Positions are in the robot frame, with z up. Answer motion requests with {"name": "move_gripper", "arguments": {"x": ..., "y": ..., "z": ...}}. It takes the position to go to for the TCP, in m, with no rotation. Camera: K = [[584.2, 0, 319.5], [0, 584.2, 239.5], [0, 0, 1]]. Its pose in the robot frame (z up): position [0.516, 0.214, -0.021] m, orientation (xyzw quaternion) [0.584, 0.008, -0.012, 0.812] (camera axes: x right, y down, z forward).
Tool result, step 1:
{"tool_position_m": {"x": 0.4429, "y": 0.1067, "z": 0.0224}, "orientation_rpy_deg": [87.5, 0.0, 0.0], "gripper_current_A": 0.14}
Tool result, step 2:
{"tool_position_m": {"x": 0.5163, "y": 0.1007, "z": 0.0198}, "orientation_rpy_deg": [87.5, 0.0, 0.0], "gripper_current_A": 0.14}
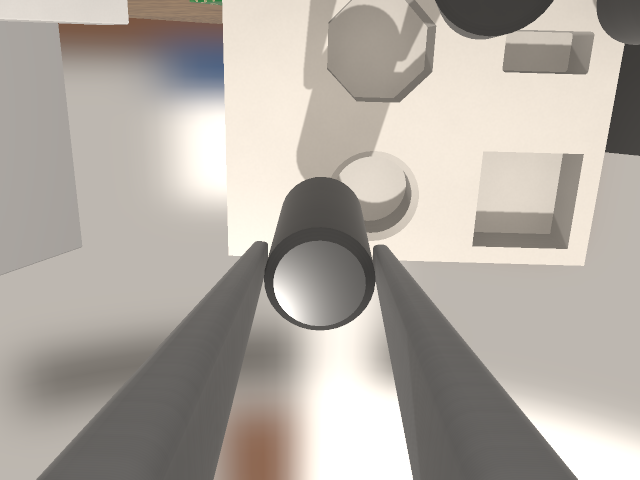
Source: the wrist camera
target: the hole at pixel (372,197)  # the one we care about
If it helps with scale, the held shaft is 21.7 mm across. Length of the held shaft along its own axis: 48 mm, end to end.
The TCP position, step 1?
{"x": 0.4429, "y": 0.1067, "z": 0.0224}
